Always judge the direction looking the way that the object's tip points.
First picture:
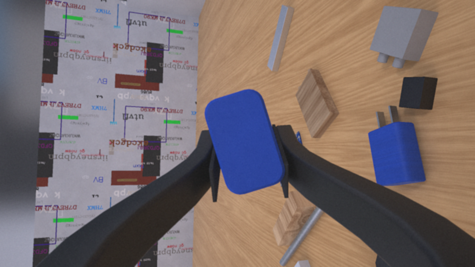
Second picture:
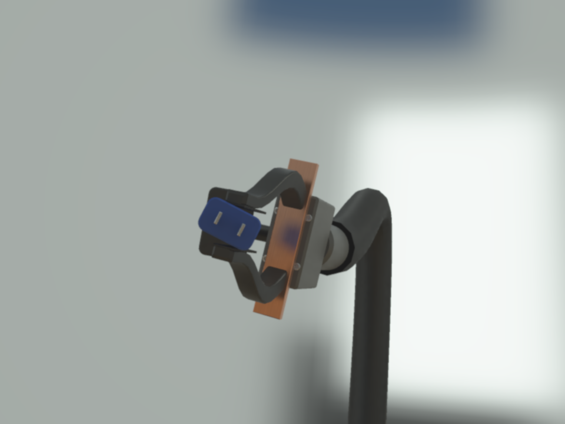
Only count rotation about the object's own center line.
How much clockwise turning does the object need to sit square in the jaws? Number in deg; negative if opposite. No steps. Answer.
+13.6
